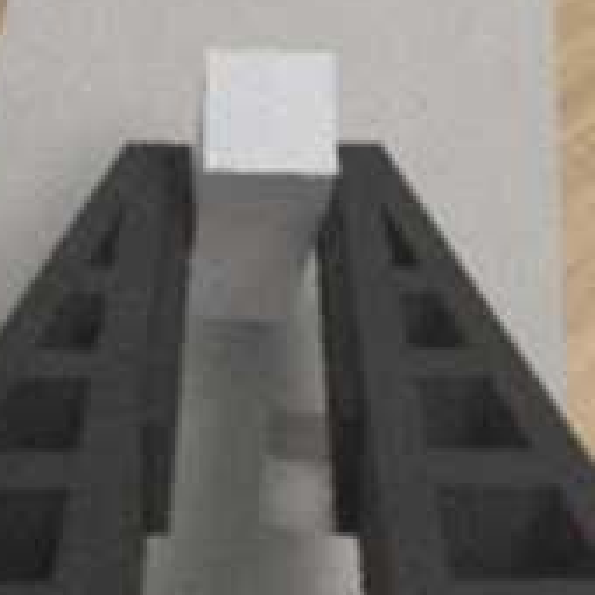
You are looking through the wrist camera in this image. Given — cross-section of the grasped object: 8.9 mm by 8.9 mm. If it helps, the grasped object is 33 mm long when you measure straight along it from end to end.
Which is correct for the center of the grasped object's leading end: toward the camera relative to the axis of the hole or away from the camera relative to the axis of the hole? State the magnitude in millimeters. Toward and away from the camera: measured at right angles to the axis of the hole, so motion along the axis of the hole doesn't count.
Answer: 13.8 mm away

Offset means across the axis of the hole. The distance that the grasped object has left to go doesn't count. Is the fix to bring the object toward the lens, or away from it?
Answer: Toward the lens, 13.8 mm.

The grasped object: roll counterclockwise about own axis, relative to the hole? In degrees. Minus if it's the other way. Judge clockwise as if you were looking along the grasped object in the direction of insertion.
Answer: 7.1

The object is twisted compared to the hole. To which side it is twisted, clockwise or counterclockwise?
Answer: Counterclockwise

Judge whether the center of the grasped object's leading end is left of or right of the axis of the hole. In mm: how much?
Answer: 11.6 mm left

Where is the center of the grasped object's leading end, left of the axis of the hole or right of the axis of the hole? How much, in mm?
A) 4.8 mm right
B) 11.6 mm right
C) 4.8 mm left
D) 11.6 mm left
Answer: D

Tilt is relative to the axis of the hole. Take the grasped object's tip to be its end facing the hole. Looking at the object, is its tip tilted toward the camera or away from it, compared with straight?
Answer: away

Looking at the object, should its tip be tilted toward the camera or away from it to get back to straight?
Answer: toward

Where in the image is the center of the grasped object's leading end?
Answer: [238, 269]

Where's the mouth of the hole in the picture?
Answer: [321, 471]

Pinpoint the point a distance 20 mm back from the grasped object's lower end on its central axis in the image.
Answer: [256, 180]

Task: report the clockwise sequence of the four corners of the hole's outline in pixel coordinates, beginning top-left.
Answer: [270, 405], [382, 422], [375, 539], [258, 522]

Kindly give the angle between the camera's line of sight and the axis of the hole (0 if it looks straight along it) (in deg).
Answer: 20.8

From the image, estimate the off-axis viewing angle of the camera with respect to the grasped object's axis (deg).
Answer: 19.2

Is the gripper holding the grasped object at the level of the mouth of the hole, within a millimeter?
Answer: Yes

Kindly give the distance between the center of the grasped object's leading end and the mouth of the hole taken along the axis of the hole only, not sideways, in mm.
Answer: 0.8

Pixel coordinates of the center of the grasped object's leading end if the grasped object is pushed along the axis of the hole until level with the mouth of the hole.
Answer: [237, 273]
